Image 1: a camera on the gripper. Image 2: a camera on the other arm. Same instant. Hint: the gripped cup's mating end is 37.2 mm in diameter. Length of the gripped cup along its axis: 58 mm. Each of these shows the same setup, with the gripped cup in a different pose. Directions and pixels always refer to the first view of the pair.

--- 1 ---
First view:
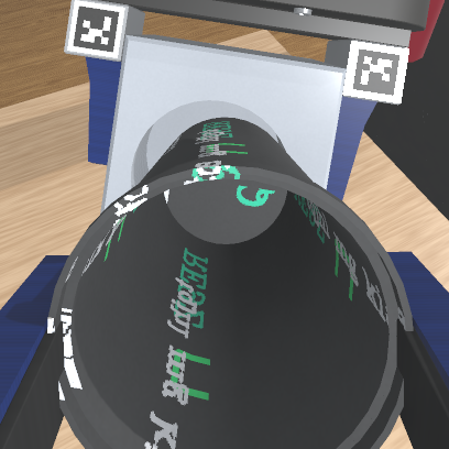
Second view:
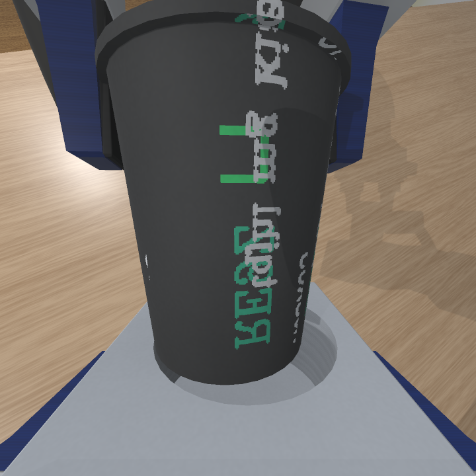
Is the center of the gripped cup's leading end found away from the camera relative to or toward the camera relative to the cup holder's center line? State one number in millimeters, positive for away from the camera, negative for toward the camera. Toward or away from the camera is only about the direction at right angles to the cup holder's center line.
0
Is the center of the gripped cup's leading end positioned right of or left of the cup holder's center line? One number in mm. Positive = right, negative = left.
+4
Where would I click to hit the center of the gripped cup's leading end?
(225, 181)
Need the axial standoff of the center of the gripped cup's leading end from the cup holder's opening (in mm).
0

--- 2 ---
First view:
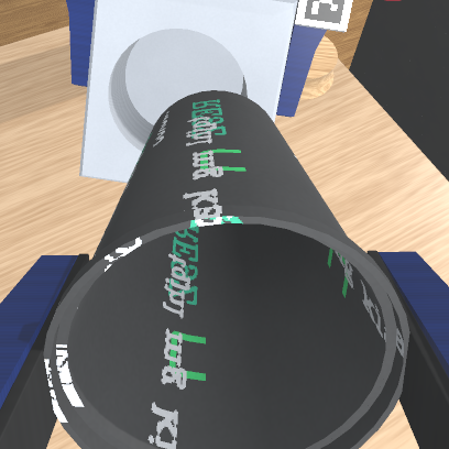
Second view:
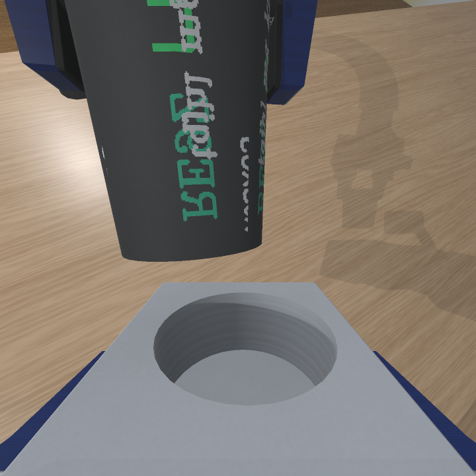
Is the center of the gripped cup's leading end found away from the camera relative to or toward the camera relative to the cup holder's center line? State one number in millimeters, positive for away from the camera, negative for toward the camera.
+7
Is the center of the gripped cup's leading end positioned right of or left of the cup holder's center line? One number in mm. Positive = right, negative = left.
+14
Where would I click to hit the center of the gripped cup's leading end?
(214, 152)
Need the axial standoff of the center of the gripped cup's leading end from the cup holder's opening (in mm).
21
